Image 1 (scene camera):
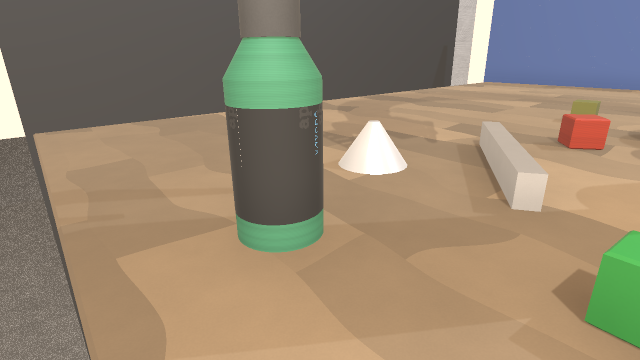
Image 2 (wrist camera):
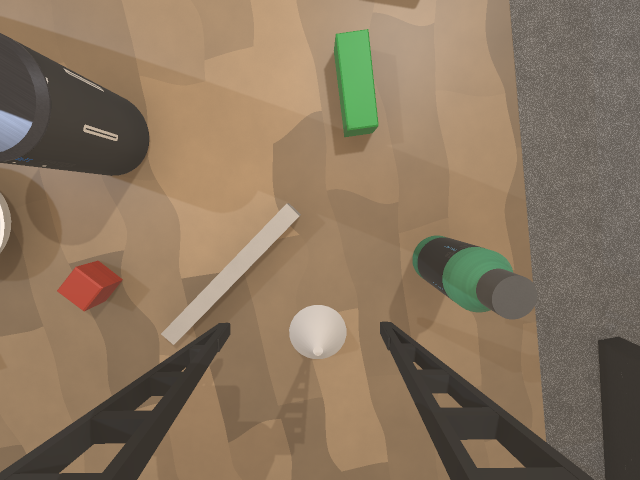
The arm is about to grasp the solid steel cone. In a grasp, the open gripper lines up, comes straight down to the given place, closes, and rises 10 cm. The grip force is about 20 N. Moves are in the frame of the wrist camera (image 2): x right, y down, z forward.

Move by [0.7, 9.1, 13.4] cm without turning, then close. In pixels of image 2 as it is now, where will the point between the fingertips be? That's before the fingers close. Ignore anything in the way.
[318, 378]

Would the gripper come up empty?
Yes

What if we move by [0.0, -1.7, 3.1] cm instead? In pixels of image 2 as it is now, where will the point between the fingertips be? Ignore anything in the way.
[307, 286]

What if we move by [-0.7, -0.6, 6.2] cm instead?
[299, 293]
